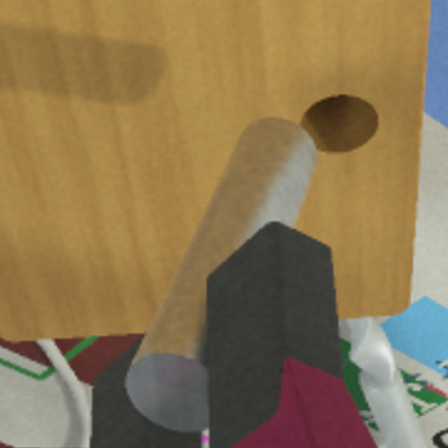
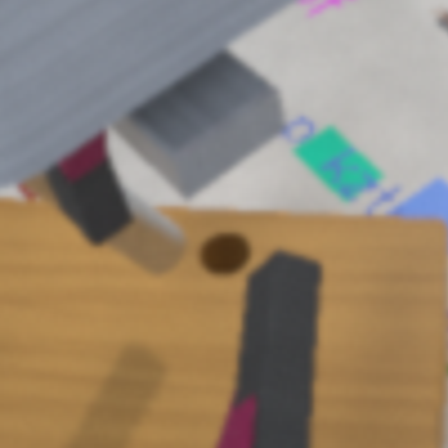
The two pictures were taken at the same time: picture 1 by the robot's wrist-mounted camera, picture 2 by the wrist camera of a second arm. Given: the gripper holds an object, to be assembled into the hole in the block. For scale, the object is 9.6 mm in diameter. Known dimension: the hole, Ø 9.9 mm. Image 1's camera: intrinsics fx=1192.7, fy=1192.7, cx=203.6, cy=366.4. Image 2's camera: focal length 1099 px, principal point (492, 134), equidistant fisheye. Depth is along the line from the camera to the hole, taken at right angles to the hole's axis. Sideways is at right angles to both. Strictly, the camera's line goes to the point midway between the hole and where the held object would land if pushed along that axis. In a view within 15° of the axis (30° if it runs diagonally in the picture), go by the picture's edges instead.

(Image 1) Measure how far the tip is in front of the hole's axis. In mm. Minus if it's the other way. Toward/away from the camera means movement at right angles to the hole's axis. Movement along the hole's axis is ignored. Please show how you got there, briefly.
Image 1: tip at (276, 154), hole at (339, 124)
Image 2: tip at (161, 248), hole at (225, 253)
Let g be the gap along the axis, d the offset away from image 1's camera, and s the offset to the right in image 1
s ≈ -7.7 mm
In image 1 it looks 2.4 mm out along the axis: 0.69 g + 0.72 d + 0.03 s = 2.4
In image 2 it looks -10.4 mm across the axis (right is positive): 0.93 d + 0.37 s = -10.4
Solving: g = 12.3 mm, d = -8.1 mm
Answer: 8.1

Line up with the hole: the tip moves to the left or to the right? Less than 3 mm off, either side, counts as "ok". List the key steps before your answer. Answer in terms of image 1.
Tip at (276, 154), hole at (339, 124)
Gap along the axis ≈ 12.2 mm
Pushed straight in, it lands at (272, 82)
Its miss has a component of 63.0 px to the left
Scale that way ≈ 8.16 px/mm
Offset = 63.0 / 8.16 = 7.7 mm
Answer: Right

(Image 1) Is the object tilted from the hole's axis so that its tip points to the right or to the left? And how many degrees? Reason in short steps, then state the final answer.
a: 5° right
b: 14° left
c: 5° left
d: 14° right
Tip at (276, 154)
30 mm back along its center line: (209, 315)
If it were straight, that would be at (290, 367)
The difference has a component of 73.7 px to the left
At about 10.12 px/mm, that's 73.7 / 10.12 = 7.3 mm
Its back end leans asin(7.3 / 30) = 14° that way, so its tip points to the right
Answer: d

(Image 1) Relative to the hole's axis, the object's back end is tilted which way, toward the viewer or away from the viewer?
Toward
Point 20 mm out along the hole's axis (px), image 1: (352, 245)
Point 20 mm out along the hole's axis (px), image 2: (205, 185)
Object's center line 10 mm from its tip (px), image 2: (132, 227)
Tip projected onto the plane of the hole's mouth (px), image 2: (175, 287)
